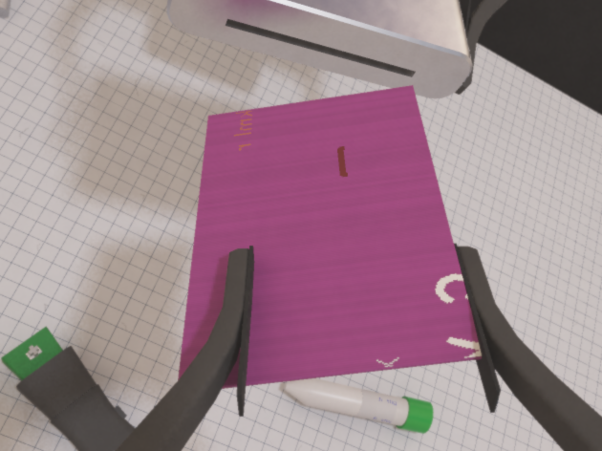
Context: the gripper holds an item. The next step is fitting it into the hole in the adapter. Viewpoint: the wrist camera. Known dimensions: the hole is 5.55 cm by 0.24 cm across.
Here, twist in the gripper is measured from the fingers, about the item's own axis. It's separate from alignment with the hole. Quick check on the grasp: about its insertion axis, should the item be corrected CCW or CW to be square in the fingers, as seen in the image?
CW
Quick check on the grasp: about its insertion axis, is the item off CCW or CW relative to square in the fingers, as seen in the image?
CCW
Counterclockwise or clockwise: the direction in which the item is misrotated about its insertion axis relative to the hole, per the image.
counterclockwise
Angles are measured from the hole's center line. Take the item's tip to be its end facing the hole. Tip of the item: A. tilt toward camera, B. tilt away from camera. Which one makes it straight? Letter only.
A
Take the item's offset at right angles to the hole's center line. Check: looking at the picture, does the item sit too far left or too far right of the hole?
Too far left
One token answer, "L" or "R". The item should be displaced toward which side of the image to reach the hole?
R
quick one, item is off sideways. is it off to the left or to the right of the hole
to the left
